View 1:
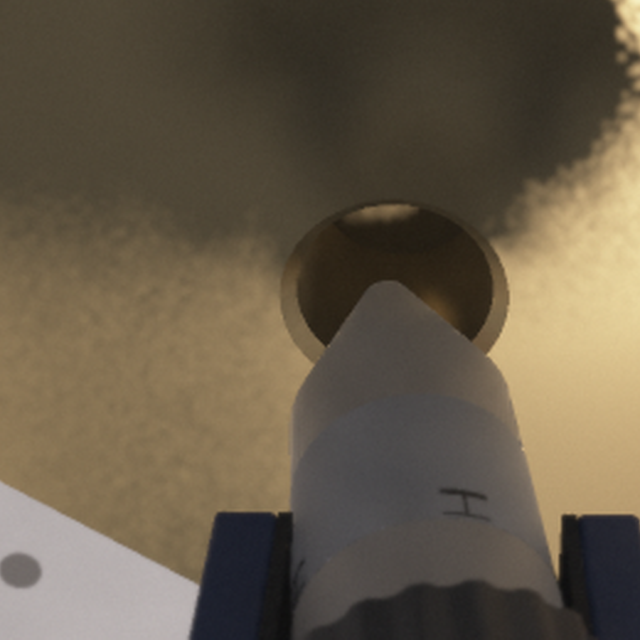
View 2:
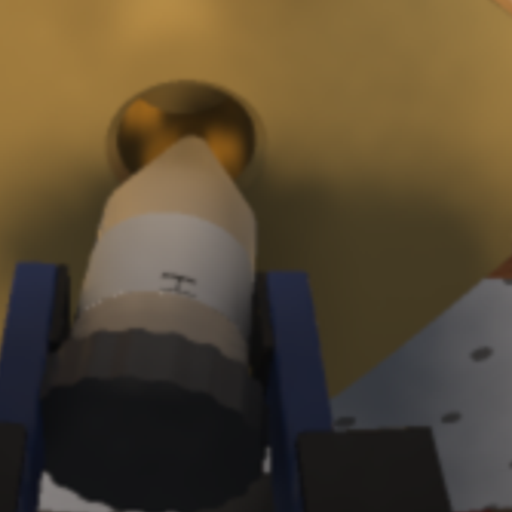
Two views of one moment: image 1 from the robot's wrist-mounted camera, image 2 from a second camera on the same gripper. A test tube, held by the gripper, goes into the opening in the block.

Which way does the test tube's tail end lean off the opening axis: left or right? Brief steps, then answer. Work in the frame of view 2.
Tip at (192, 150)
50 mm back along its center line: (158, 351)
If it were straight, that would be at (199, 355)
The difference has a component of 40.5 px left
At about 7.15 px/mm, that's 40.5 / 7.15 = 5.7 mm
Its tail end leans asin(5.7 / 50) = 7° that way, so its tip points right
=> left
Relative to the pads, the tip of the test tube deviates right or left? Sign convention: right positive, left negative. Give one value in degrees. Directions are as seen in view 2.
7
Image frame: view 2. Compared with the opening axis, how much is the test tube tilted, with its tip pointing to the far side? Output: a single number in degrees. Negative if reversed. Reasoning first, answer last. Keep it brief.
If it were straight, the test tube would be seen about 36° from end-on
It's seen about 36° from end-on
Its tail end leans 36 - 36 = 0°
=> 0
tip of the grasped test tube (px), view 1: (386, 301)
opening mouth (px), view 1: (394, 299)
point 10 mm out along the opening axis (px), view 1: (391, 347)
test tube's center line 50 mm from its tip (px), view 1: (427, 620)
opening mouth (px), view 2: (186, 148)
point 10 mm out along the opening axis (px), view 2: (187, 181)
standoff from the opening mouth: 0.5 mm
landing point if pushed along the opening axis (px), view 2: (192, 148)
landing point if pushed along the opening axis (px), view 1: (386, 298)
